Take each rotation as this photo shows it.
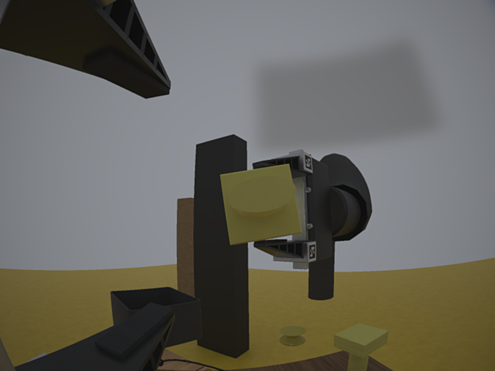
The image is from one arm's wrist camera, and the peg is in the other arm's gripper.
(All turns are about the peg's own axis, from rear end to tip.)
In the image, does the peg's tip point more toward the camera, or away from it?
Toward

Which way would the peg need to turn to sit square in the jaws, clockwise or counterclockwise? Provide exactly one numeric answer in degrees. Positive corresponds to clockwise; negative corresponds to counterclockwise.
8

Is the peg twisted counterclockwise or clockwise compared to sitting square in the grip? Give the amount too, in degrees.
Counterclockwise, 8°
